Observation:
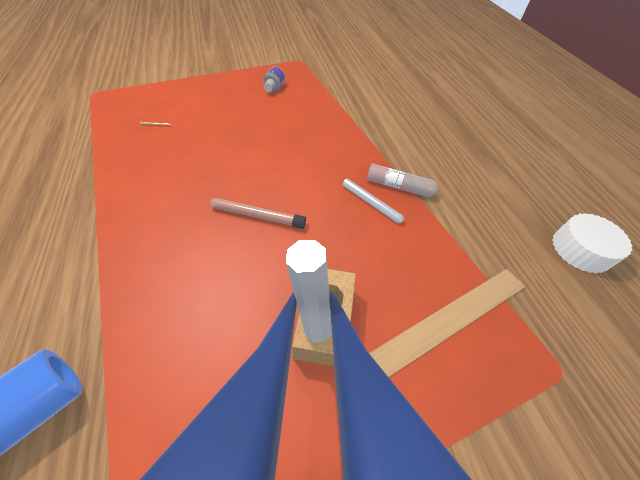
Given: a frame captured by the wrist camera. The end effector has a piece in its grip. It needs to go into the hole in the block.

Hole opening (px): (328, 296)
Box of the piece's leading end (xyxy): [305, 316, 332, 342]
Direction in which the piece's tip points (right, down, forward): [0.08, 0.61, 0.79]
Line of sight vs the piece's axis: 22.8°
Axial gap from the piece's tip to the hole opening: 3 mm
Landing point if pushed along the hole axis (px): (318, 330)
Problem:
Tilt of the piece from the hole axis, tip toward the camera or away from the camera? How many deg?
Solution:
0.1° toward
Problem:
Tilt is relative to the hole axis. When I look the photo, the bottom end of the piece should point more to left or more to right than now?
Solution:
left
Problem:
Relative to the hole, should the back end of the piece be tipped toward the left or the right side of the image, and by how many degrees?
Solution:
Toward the right side, 6.9 degrees
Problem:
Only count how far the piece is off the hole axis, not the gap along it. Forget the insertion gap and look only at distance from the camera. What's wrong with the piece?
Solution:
Too close to the camera.
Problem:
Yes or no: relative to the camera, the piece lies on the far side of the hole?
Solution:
No
